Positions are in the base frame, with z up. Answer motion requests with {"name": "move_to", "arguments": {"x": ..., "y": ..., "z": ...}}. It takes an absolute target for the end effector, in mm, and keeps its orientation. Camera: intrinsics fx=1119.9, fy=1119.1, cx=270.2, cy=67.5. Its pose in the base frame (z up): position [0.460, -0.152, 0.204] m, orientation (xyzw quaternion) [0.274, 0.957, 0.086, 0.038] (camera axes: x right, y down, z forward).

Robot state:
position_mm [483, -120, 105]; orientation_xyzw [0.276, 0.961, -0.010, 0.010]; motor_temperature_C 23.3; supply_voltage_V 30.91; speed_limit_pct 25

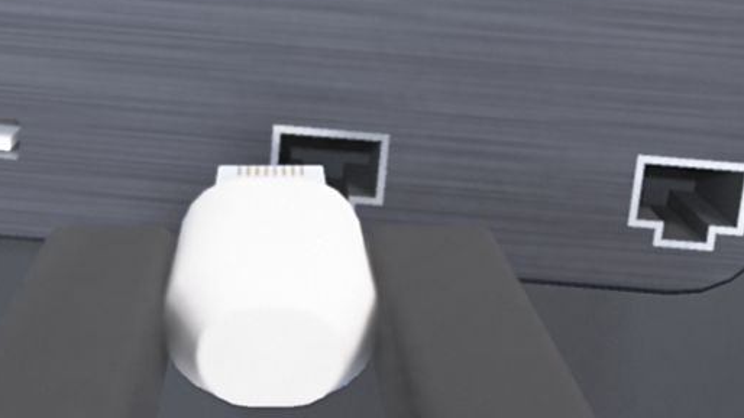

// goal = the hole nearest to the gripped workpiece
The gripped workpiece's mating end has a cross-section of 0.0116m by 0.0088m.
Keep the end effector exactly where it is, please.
{"name": "move_to", "arguments": {"x": 483, "y": -120, "z": 105}}
